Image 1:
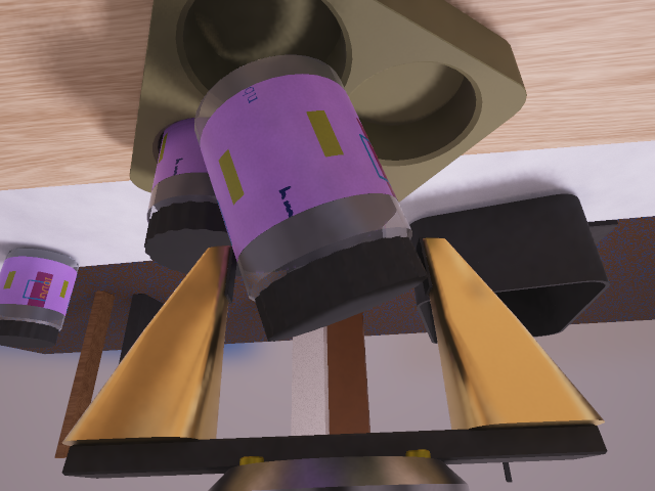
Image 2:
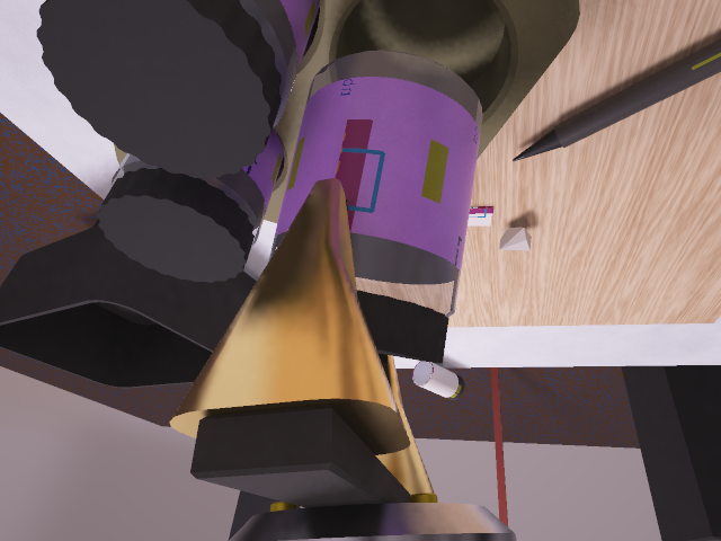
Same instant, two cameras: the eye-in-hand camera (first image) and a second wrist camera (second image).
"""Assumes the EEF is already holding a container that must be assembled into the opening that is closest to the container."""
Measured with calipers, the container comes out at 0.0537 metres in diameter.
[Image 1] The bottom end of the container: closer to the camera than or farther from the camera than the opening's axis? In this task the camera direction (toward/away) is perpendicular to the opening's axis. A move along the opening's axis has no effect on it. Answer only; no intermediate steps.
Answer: Farther

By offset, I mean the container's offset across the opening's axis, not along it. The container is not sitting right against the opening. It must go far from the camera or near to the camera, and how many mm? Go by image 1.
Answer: Near to the camera, by 7.0 mm.

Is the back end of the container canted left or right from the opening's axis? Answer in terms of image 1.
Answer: Right

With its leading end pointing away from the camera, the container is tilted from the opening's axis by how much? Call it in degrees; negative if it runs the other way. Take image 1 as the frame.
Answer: -5

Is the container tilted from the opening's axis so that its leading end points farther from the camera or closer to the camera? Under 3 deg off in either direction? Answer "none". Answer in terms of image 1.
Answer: Closer

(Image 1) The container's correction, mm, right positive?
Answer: -2.2 mm

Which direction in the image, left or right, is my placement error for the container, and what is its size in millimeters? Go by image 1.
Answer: Right, 2.2 mm

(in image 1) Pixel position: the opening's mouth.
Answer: x=266, y=62

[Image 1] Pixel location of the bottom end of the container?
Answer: x=270, y=112

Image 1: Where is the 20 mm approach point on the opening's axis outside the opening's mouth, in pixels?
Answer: x=264, y=104

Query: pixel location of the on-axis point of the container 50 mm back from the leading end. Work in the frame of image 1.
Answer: x=320, y=237

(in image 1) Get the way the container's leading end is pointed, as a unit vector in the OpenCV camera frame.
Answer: [-0.36, -0.89, 0.27]

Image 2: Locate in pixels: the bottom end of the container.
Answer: x=395, y=108

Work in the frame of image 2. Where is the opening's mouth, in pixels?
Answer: x=420, y=73

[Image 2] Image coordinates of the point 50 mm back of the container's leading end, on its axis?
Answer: x=366, y=261

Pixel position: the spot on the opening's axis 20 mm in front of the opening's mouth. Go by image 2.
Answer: x=417, y=111

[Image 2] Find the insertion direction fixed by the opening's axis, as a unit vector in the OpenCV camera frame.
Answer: [0.11, -0.83, 0.54]

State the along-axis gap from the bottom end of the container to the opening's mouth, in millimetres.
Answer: 16.4 mm

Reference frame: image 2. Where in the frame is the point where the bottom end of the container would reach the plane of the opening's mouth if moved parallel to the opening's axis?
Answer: x=398, y=77

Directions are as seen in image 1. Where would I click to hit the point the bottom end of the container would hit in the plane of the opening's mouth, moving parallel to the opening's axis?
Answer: x=272, y=79
